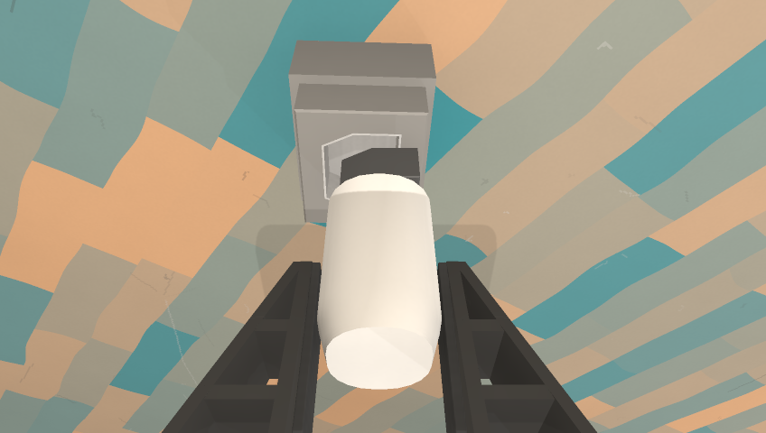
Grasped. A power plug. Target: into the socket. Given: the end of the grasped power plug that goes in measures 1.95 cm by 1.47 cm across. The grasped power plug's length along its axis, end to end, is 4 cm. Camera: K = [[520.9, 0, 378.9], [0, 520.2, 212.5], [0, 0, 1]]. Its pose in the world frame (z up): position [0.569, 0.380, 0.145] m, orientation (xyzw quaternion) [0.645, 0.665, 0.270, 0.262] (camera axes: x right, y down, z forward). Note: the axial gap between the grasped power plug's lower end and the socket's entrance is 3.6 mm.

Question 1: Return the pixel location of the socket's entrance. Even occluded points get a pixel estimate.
[360, 173]
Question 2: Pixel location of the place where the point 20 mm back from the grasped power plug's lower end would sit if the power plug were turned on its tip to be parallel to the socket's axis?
[379, 259]
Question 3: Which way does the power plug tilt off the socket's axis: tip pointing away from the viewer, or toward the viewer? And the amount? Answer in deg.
0 degrees
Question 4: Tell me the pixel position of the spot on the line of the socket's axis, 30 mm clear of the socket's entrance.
[356, 288]
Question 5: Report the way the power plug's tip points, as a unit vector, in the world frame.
[0.00, 0.00, -1.00]
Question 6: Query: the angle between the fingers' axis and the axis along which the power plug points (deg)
0 degrees
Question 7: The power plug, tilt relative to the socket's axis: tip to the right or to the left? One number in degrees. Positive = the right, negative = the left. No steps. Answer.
0
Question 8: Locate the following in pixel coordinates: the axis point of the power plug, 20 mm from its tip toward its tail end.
[379, 259]
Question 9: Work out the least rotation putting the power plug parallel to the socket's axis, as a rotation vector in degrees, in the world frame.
[0, 0, 0]
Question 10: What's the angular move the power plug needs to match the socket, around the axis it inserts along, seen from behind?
2 degrees clockwise
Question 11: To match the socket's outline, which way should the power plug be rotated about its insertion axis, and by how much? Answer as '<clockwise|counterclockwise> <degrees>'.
clockwise 2
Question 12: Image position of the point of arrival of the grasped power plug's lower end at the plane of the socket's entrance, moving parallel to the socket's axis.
[379, 174]
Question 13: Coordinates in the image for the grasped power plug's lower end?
[379, 185]
